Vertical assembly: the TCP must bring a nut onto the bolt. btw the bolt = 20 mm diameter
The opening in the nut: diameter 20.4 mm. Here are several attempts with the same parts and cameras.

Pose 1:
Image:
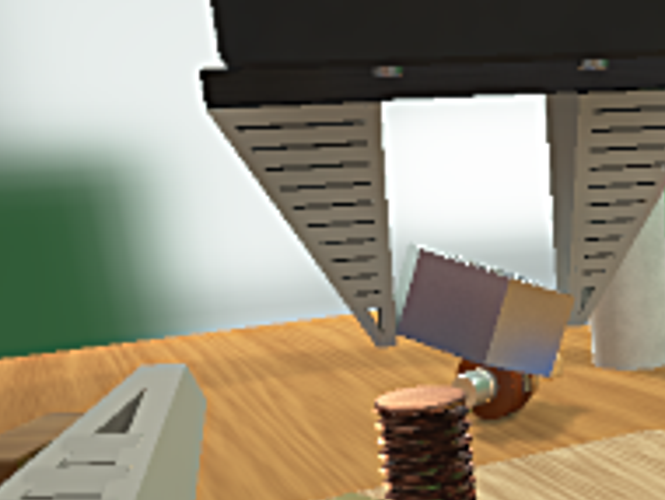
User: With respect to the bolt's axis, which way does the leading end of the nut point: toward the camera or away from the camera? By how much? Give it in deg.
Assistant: Toward, 3°
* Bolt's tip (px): (420, 396)
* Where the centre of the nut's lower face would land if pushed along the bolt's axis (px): (470, 389)

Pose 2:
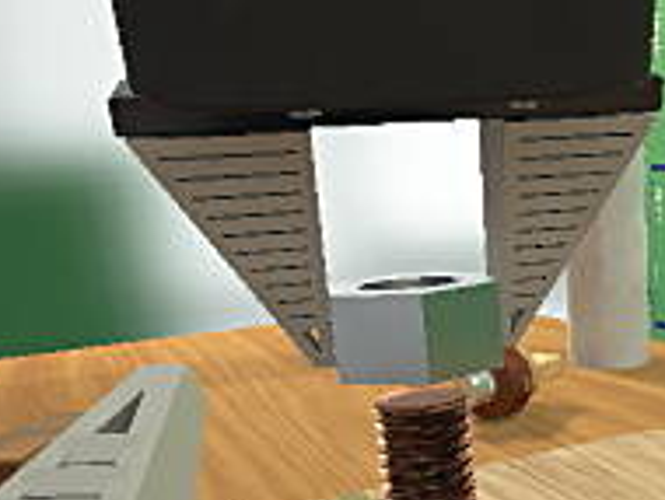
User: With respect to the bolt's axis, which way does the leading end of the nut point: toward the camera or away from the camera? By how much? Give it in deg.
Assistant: 0°
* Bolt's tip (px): (420, 396)
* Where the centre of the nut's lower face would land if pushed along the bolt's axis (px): (420, 396)

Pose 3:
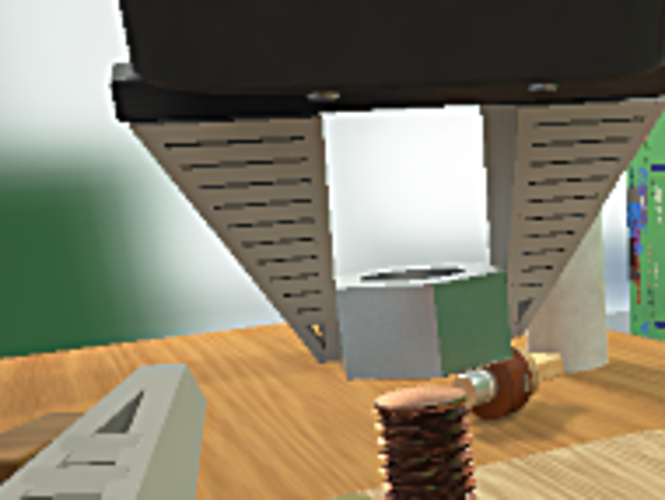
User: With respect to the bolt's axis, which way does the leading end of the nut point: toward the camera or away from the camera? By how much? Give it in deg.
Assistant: 0°
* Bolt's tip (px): (420, 396)
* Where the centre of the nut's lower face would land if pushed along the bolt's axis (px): (426, 400)

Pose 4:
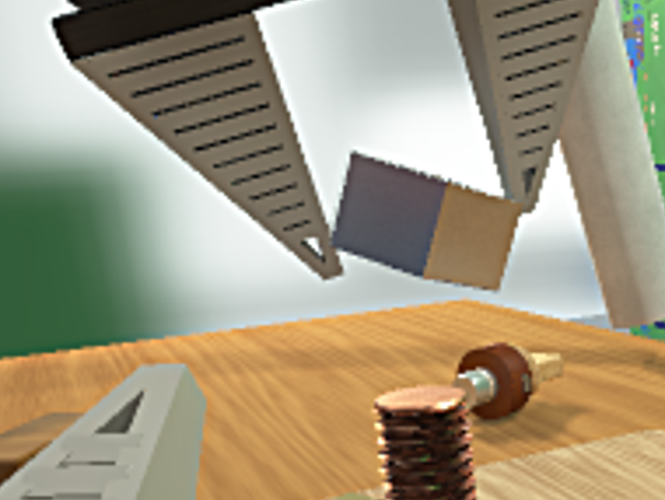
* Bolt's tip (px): (420, 396)
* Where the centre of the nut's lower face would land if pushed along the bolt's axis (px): (424, 399)

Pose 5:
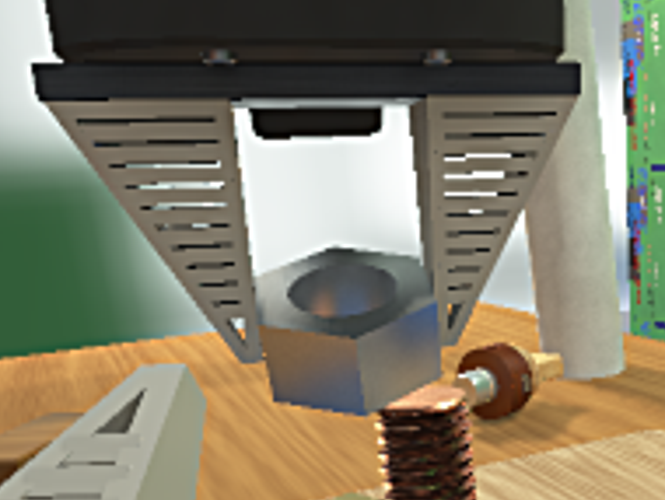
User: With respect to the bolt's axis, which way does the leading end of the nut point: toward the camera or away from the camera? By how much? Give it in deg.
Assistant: Away, 22°
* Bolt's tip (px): (420, 396)
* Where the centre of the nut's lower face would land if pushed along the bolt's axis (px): (359, 404)
